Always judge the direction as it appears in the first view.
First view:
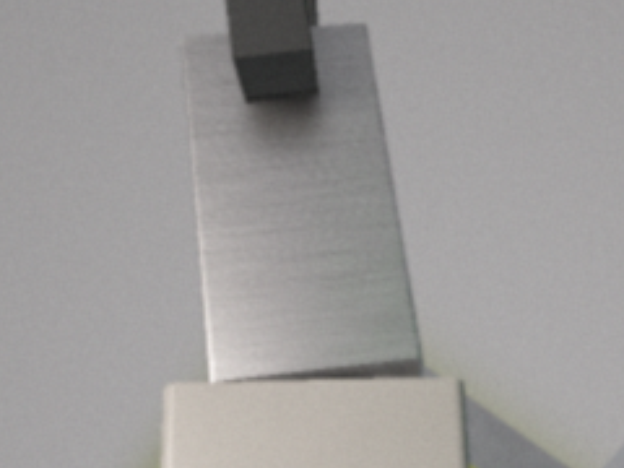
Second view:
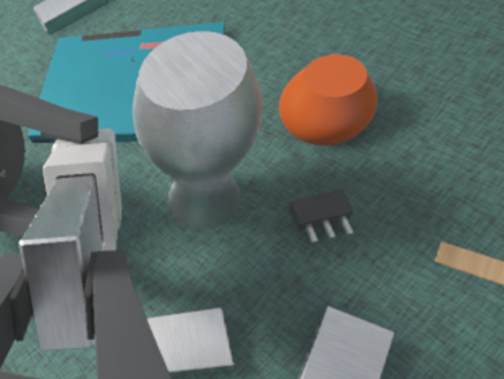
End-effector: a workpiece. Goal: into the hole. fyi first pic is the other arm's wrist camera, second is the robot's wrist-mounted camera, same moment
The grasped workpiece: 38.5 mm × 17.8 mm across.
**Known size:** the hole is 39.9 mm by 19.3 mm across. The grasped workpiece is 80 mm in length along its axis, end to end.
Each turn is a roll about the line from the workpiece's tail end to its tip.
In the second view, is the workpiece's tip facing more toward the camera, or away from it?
Away

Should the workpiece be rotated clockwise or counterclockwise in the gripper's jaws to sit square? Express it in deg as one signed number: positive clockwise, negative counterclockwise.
-3
